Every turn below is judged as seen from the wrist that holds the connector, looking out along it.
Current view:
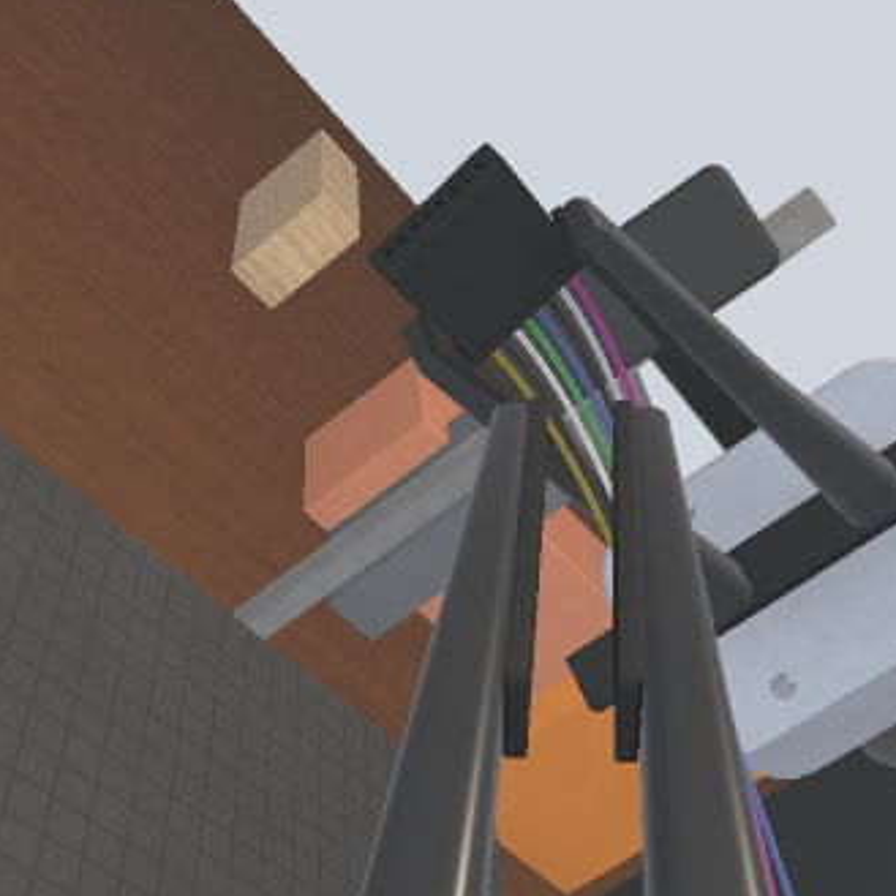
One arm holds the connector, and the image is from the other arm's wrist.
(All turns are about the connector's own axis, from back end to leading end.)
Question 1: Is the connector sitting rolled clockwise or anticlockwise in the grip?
Clockwise
